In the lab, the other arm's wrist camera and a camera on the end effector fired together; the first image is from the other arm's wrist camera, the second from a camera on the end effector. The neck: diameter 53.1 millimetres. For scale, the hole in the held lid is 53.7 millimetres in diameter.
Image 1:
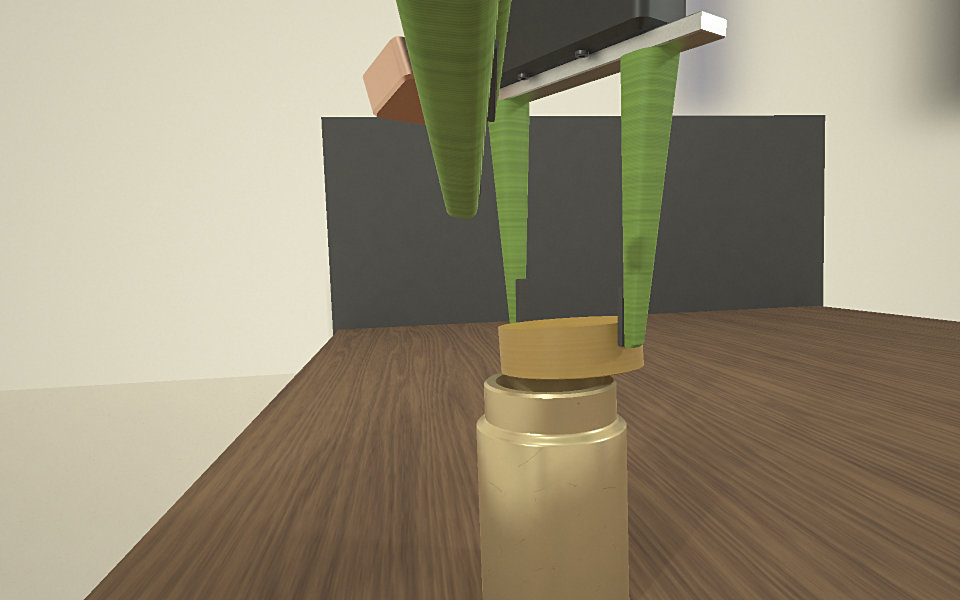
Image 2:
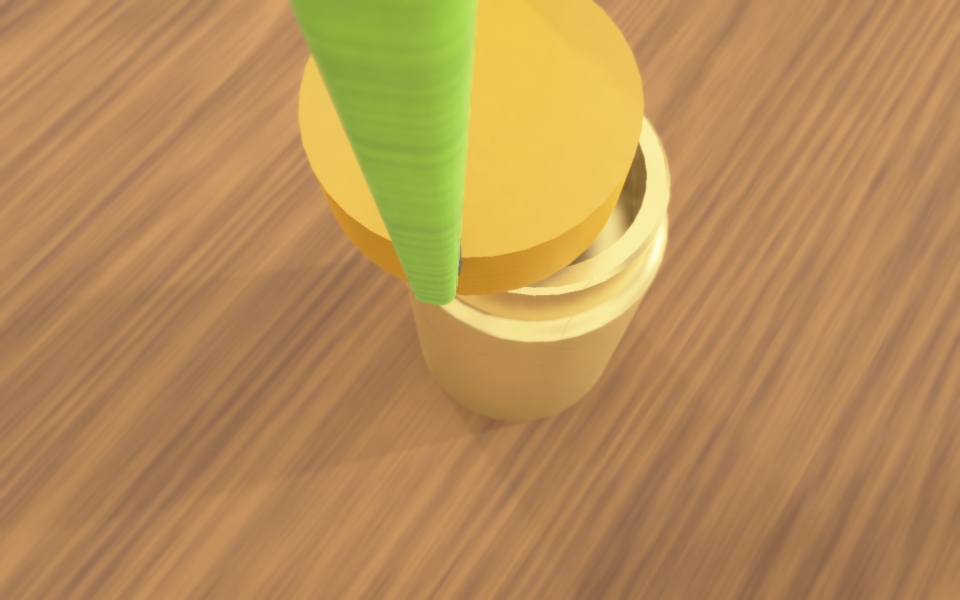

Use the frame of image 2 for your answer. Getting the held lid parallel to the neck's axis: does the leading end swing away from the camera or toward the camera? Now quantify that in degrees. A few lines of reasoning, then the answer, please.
If it were straight, the held lid would be seen about 33° from end-on
It's seen about 30° from end-on
Its top leans 33 - 30 = 3° toward the camera, so its leading end points away from the camera
=> Toward, 3°
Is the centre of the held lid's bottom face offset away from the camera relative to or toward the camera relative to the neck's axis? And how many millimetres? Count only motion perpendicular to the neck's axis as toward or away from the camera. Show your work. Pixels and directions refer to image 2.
Image 2: leading end at [473, 153], neck at [536, 169]
Image 1: leading end at [571, 367], neck at [549, 379]
Let g be the gap along the axis, d the offset away from image 2's camera, and s the offset to the right in image 2
s ≈ -12.6 mm
In image 2 it looks 1.5 mm out along the axis: 0.54 g + 0.84 d + 0.07 s = 1.5
In image 1 it looks 4.8 mm out along the axis: 0.98 g - 0.15 d - 0.16 s = 4.8
Solving: g = 3.0 mm, d = 0.9 mm
=> Away, 0.9 mm
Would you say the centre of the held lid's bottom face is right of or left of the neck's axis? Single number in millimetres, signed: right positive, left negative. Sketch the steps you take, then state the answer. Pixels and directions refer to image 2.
Leading end at [473, 153], neck at [536, 169]
Gap along the axis ≈ 3.1 mm
Pushed straight on, it lands at [473, 162]
Its miss has a component of 63.7 px left
Scale that way ≈ 5.05 px/mm
Offset = 63.7 / 5.05 = 12.6 mm
=> -12.6
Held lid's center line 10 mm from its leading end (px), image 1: [569, 343]
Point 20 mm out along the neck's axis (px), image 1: [547, 330]
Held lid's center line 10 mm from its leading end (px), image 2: [471, 125]
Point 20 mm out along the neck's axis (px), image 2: [545, 106]
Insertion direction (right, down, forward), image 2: [0.00, 0.38, 0.93]
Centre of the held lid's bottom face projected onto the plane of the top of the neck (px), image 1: [571, 374]
